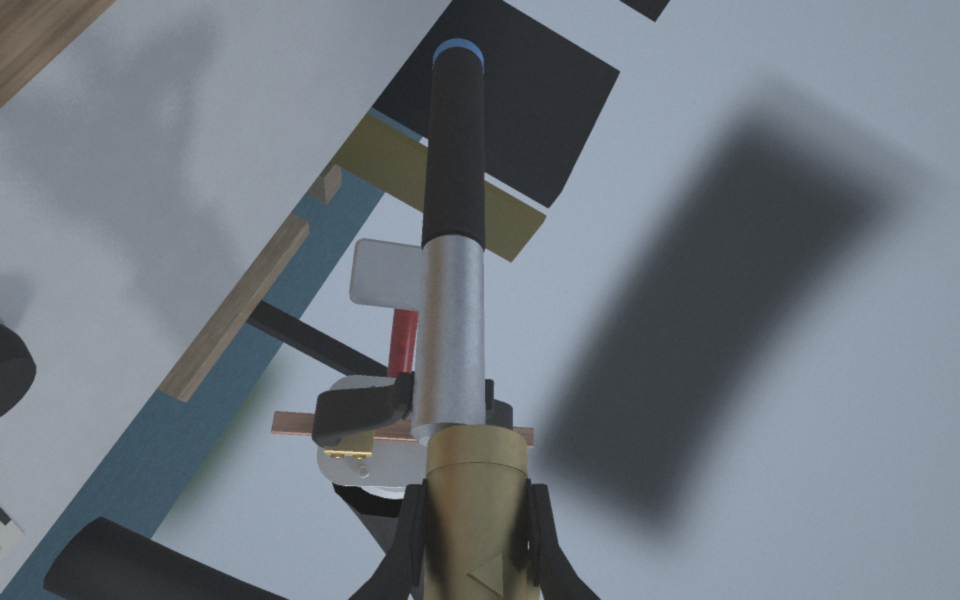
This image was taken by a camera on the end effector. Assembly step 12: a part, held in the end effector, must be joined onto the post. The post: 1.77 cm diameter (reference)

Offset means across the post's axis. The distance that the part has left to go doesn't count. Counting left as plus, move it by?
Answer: 7 mm

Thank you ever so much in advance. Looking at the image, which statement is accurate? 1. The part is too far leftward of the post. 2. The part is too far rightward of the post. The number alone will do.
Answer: 2

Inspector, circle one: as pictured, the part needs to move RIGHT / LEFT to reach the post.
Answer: Left

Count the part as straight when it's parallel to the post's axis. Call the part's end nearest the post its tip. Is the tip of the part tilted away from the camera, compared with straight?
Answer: Yes

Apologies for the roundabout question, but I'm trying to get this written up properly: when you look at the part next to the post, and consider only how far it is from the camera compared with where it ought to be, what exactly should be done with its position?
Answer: Move it farther from the camera
